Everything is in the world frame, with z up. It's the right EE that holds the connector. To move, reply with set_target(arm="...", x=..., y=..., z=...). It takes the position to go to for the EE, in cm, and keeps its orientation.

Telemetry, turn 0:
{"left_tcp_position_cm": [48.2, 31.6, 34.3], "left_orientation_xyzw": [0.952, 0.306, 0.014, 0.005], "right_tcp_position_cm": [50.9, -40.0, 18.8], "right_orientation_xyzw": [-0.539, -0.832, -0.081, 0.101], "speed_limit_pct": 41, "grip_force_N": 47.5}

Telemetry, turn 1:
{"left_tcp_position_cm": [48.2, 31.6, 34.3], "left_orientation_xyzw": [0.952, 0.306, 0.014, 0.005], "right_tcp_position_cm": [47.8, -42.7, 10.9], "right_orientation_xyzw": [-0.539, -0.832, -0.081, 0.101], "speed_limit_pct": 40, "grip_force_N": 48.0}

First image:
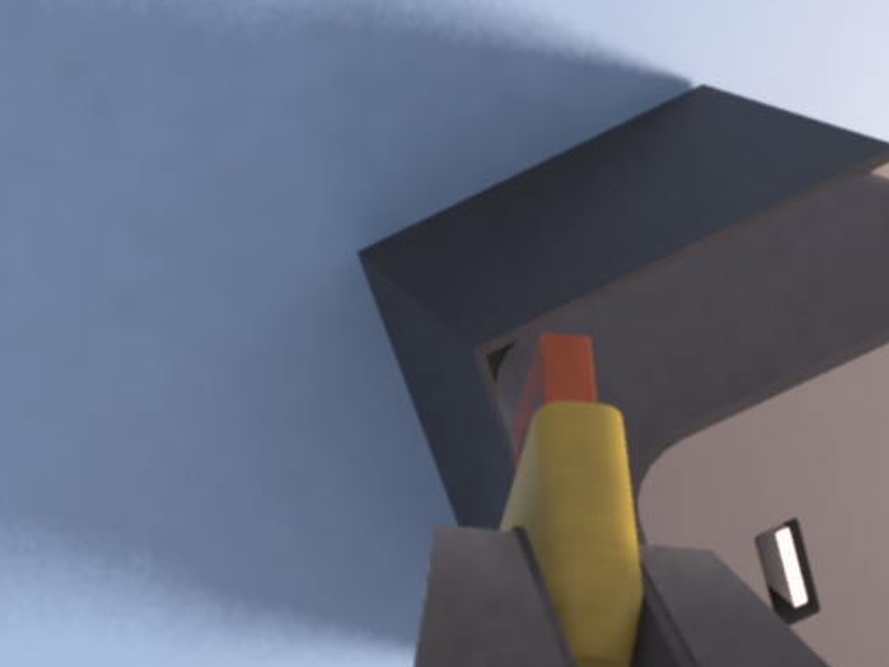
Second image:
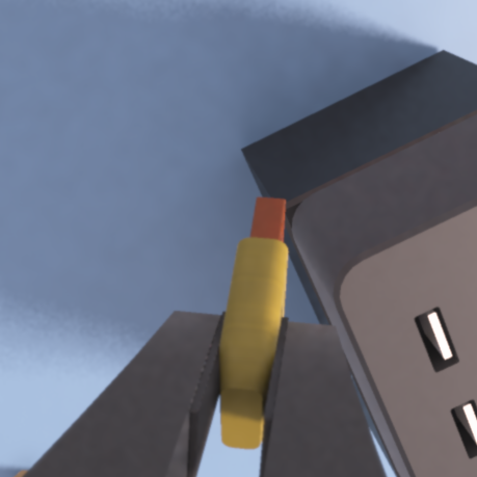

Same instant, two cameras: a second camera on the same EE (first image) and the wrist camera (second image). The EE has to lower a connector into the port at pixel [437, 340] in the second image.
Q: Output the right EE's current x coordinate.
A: 47.8
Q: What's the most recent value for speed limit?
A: 40%
